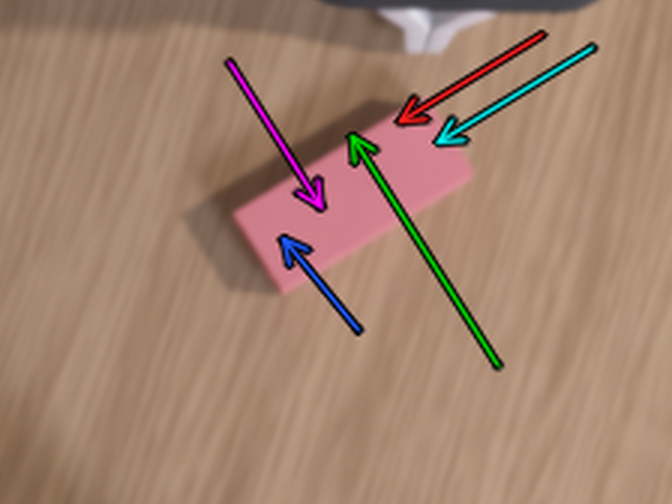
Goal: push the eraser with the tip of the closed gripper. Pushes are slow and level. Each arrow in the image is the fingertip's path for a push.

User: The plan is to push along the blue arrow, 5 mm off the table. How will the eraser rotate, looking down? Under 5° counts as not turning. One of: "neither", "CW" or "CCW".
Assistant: CW
